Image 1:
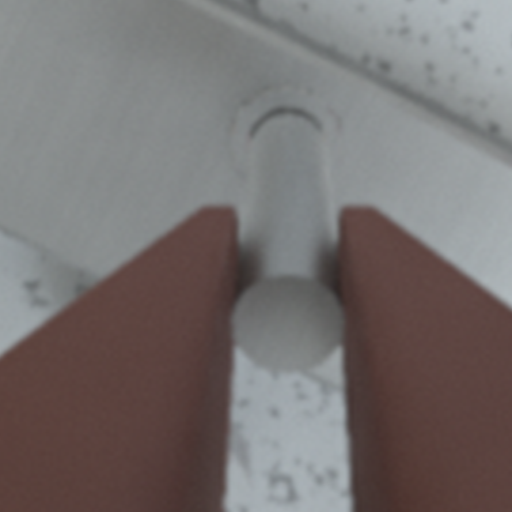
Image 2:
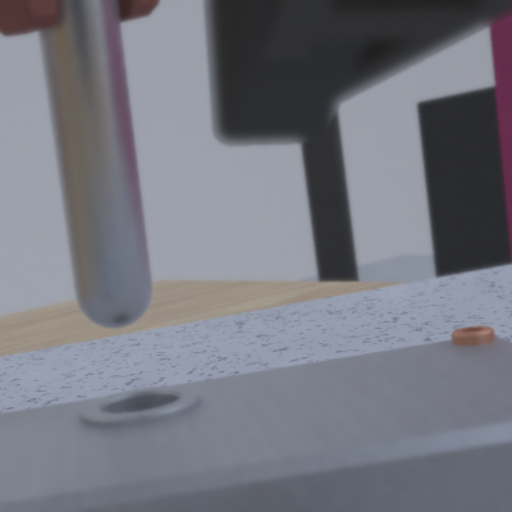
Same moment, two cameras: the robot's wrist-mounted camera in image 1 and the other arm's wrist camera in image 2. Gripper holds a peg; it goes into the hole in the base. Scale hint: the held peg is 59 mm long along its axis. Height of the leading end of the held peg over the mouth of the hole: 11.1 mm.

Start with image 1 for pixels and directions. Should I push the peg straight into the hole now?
Not yet. Tilt the peg's tail end 6.0° up in the image, pivoting on its leading end. Shift the peg 2.9 mm down in the image. Then push it straight in.
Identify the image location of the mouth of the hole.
(286, 143)
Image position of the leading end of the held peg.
(288, 140)
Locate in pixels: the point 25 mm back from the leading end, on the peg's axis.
(288, 201)
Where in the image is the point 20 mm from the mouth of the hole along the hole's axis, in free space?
(288, 173)
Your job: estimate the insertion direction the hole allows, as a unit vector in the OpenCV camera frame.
[-0.02, -0.26, 0.97]
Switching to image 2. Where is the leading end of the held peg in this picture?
(118, 326)
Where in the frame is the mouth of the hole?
(139, 401)
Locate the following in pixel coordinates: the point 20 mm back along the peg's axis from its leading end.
(100, 191)
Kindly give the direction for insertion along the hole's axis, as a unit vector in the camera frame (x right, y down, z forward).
[0.17, 0.97, 0.16]
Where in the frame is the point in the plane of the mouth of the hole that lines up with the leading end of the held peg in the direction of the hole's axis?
(130, 398)
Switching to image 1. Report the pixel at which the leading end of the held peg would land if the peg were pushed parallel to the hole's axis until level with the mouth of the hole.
(286, 125)
